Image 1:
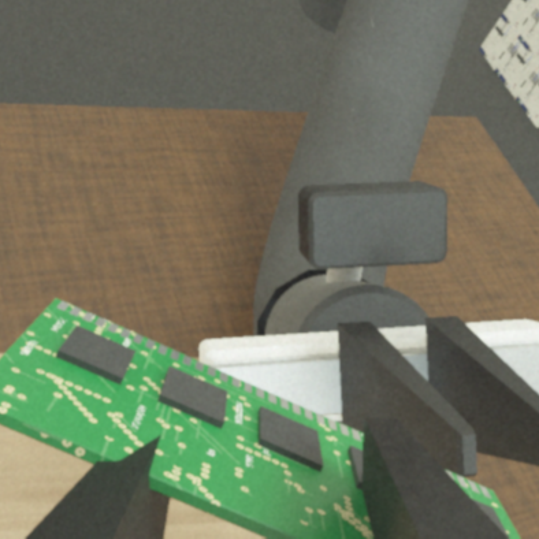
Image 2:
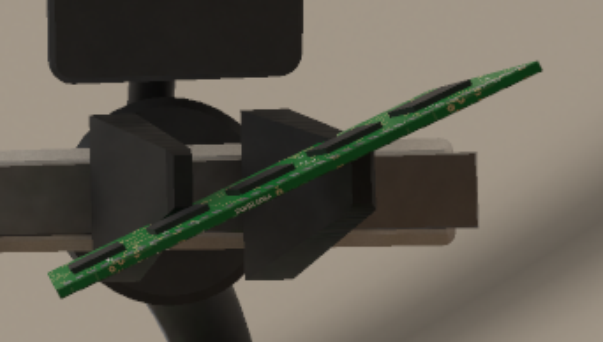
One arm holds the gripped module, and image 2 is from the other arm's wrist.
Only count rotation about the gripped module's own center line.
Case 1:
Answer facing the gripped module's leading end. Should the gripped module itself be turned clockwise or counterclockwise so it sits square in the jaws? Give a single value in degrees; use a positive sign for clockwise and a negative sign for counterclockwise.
24.9
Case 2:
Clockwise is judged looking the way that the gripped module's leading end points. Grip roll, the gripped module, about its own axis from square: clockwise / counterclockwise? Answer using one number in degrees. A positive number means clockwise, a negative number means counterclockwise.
24.9
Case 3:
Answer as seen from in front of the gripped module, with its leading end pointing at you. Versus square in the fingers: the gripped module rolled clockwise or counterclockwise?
counterclockwise
